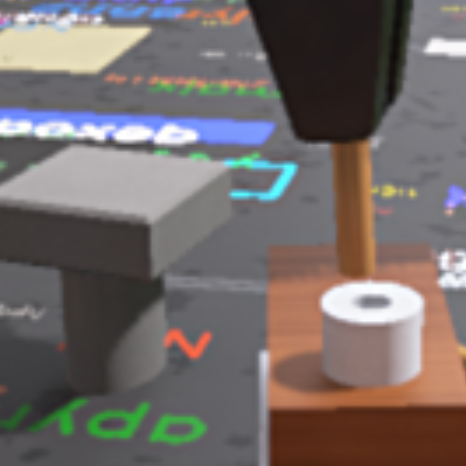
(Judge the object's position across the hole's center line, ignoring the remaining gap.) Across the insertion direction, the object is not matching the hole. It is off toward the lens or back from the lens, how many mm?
Toward the lens, 12.0 mm.

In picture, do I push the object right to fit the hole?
Yes

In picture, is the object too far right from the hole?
No

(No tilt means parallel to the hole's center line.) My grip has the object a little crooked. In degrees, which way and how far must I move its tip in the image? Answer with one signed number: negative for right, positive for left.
3°

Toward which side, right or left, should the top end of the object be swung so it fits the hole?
right

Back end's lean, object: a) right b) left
b
